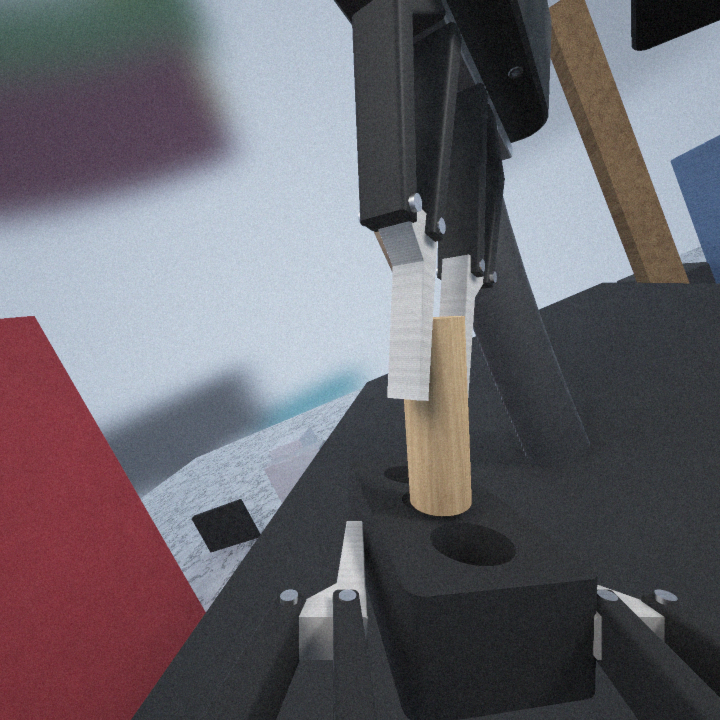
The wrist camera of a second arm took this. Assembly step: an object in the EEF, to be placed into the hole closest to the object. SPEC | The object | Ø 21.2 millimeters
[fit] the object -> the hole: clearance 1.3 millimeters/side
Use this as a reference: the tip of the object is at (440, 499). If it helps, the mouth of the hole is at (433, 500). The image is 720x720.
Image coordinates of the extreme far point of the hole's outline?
(434, 489)

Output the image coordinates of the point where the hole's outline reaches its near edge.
(433, 514)

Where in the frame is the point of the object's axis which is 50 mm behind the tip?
(433, 359)

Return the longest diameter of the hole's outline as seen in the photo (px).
65 px

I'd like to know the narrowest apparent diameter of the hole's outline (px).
25 px

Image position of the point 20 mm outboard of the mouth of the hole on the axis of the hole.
(434, 447)

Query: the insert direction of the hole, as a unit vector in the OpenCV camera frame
[0.00, 1.00, 0.02]

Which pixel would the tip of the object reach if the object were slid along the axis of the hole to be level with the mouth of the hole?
(440, 509)

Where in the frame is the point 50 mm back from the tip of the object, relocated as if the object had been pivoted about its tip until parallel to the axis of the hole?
(441, 358)

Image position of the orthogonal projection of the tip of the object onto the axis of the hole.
(433, 490)

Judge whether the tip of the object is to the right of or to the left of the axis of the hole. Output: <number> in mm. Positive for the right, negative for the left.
2

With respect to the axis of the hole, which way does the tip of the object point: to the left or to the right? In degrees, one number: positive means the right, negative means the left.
3.1

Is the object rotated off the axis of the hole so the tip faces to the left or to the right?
Right

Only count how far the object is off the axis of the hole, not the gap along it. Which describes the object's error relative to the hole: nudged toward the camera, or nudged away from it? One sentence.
It's nudged toward the camera.

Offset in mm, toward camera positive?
8 mm

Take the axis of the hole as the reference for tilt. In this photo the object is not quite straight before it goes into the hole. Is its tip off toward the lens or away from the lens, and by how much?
Away from the lens, 7.4°
